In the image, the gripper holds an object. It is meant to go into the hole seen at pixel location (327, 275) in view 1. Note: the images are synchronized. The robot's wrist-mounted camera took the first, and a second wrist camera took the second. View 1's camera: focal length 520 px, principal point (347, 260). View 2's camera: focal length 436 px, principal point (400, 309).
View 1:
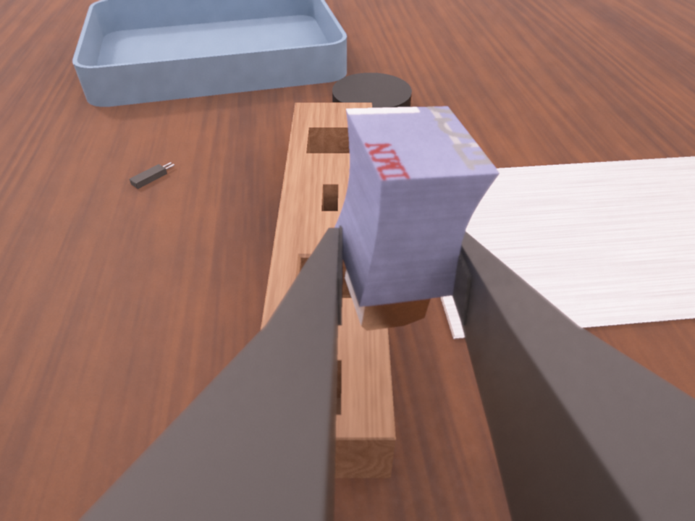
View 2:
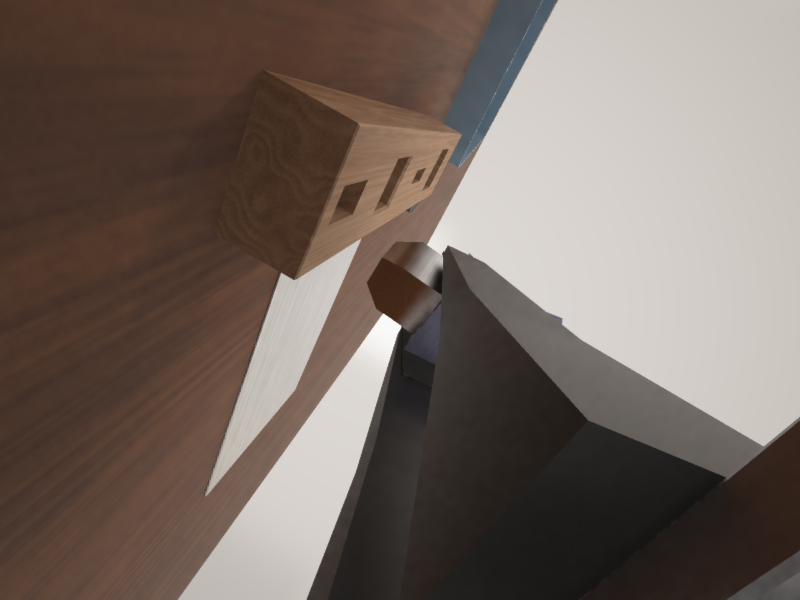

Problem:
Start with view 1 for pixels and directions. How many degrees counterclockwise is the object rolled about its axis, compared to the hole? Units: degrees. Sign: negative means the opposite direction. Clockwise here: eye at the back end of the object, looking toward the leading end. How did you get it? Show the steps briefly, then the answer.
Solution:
Across its leading end, its midline runs from (361, 315) to (398, 311)
Matched to the hole, that would run from (361, 312) to (399, 314)
So it's rolled about 14° counterclockwise
Answer: +14

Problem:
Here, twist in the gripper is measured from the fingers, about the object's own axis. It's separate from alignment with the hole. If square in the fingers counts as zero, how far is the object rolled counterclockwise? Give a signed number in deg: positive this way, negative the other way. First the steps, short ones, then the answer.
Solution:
Across its leading end, its midline runs from (361, 315) to (398, 311)
Square in the fingers, that would run from (361, 312) to (399, 314)
So it's rolled about 14° counterclockwise
Answer: +14

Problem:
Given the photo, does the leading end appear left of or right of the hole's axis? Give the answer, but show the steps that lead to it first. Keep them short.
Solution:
Leading end at (380, 313), hole at (327, 275)
Gap along the axis ≈ 12.7 mm
Pushed straight in, it lands at (378, 339)
Its miss has a component of 51.7 px right
Scale that way ≈ 2.98 px/mm
Offset = 51.7 / 2.98 = 17.3 mm
Answer: right

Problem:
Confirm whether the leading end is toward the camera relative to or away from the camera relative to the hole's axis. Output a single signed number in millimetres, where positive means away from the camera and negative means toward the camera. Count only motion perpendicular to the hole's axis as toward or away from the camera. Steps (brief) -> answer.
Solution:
View 1: leading end at (380, 313), hole at (327, 275)
View 2: leading end at (381, 262), hole at (393, 185)
Let g be the gap along the axis, d the offset away from view 1's camera, and s the offset to the right in view 1
s ≈ 17.3 mm
In view 1 it looks -12.1 mm out along the axis: 0.7 g + 0.71 d - 0.05 s = -12.1
In view 2 it looks 7.9 mm out along the axis: 0.98 g + 0.18 d + 0.04 s = 7.9
Solving: g = 12.5 mm, d = -28.2 mm
Answer: -28.2

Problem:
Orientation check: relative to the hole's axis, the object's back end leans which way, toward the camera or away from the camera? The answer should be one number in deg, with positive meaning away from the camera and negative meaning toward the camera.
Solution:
+1

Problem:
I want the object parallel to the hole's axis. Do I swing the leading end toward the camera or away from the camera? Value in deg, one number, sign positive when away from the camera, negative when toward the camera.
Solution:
+1

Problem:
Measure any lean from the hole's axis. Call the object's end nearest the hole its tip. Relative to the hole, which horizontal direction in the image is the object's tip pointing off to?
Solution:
Left

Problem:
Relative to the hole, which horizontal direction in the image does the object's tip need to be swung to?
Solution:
Right

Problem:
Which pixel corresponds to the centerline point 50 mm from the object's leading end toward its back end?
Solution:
(410, 173)

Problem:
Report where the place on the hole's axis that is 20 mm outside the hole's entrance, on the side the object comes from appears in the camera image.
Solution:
(325, 232)

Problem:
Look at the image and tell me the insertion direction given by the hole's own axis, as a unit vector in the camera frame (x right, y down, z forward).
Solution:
[0.00, 0.72, 0.69]

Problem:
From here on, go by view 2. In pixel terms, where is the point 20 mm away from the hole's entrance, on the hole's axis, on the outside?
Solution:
(440, 212)

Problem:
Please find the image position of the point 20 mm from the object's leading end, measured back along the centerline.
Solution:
(432, 298)

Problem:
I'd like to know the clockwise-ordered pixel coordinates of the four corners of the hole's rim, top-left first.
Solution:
(398, 160), (411, 158), (388, 206), (373, 214)

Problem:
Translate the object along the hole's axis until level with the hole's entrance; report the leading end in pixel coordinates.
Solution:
(346, 242)

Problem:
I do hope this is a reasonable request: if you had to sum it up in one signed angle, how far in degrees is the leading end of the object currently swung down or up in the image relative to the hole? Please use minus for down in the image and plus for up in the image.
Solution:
+5°

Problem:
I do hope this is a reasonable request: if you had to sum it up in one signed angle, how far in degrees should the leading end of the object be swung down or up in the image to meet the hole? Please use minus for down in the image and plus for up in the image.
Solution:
-5°
